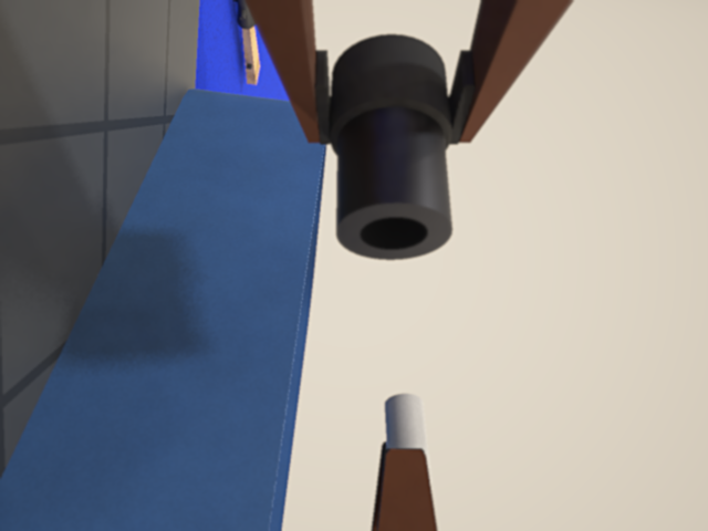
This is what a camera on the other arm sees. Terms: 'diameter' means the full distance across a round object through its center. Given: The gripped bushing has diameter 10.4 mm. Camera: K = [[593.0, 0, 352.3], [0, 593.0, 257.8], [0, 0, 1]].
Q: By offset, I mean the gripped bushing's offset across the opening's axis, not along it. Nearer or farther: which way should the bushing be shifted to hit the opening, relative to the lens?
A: Nearer
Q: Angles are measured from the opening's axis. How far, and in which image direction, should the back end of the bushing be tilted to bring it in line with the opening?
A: 2° to the left
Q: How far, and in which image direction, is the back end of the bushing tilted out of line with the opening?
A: 2° to the right
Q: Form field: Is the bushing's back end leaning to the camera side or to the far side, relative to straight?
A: The back end leans 18° to the camera side.
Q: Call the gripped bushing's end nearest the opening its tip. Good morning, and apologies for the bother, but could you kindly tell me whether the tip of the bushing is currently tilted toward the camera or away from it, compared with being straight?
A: Away
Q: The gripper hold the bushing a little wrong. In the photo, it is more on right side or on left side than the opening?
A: Right side
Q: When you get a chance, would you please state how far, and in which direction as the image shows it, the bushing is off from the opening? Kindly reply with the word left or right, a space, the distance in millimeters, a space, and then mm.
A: right 1 mm
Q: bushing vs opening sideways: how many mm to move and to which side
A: 1 mm, left
